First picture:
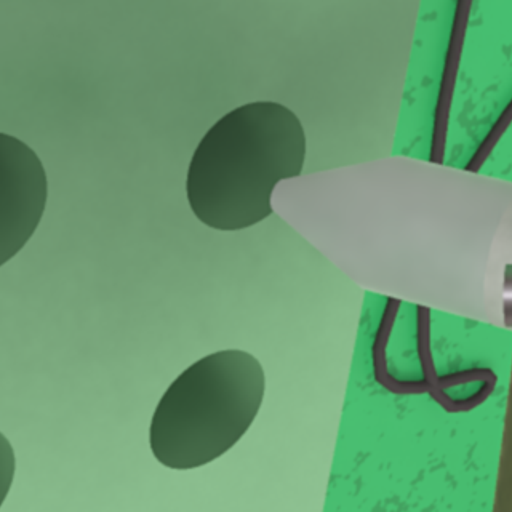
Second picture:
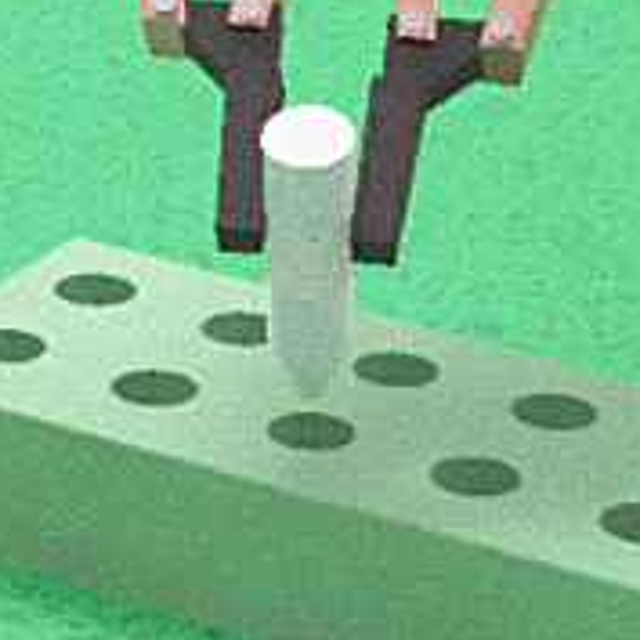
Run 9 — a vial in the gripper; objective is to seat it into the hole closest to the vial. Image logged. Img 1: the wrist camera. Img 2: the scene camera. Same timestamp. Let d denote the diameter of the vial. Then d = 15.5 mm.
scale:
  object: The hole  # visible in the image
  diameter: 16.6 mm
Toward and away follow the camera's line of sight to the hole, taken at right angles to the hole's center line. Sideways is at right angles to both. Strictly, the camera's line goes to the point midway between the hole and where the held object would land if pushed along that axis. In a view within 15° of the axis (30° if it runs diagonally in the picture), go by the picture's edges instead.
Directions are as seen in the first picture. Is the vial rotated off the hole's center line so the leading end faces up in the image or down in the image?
down
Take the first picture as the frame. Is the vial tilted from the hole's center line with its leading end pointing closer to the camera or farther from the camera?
closer
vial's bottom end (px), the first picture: (280, 195)
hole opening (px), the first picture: (248, 166)
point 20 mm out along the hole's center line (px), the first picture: (355, 234)
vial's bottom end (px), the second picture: (312, 393)
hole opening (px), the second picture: (311, 431)
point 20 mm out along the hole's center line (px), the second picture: (317, 330)
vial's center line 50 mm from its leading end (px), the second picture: (309, 182)
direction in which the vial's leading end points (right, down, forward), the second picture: [0.01, 0.64, 0.77]
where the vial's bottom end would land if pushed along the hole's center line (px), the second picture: (310, 429)
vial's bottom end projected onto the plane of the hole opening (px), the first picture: (243, 171)
